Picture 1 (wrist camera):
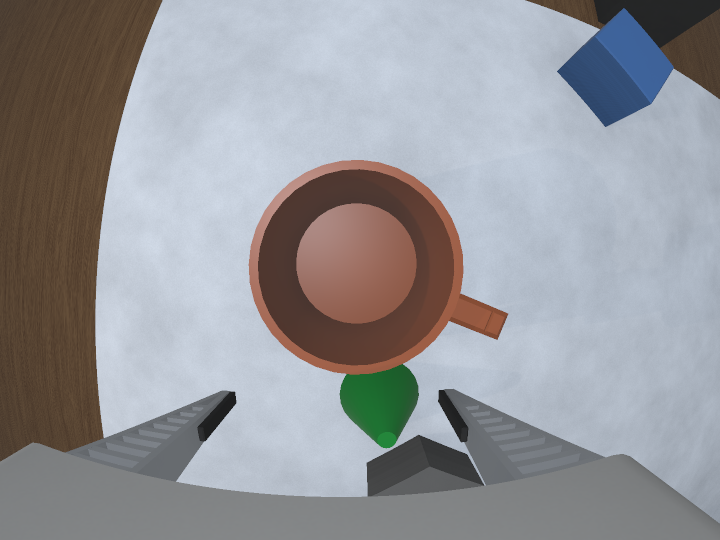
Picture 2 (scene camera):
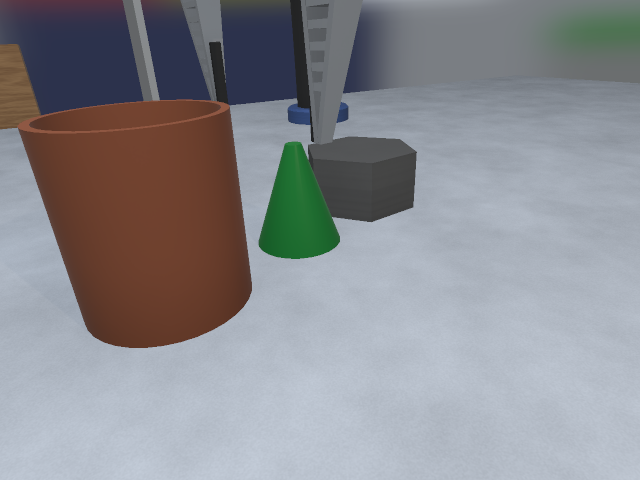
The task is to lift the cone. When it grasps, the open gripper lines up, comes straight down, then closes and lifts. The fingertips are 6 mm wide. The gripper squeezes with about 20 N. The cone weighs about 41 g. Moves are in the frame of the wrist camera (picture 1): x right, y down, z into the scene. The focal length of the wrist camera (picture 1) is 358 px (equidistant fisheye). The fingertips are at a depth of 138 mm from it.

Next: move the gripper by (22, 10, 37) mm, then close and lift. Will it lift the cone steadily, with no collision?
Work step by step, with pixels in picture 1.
Open fingertips: (301, 394) and (462, 388)
Their height above the table: 38 mm
Way in: clear.
Between the pads: nothing. They close 3 mm to the side of it.
Answer: No.
